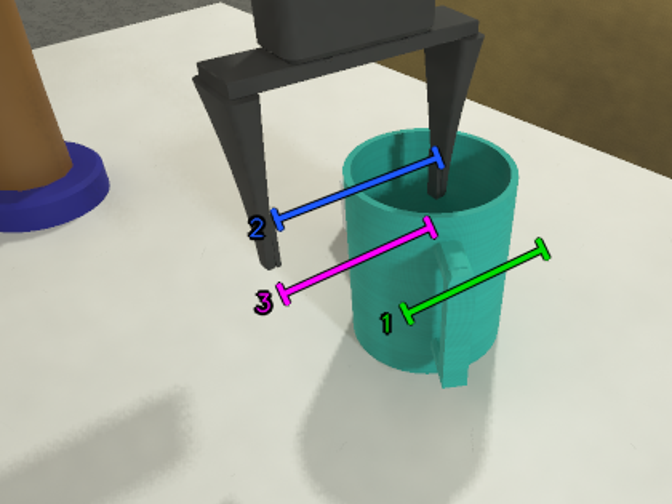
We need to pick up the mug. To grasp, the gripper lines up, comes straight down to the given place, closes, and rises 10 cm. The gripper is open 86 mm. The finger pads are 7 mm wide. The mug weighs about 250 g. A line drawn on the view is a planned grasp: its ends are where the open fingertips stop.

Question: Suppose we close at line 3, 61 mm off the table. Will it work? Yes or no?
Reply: Yes
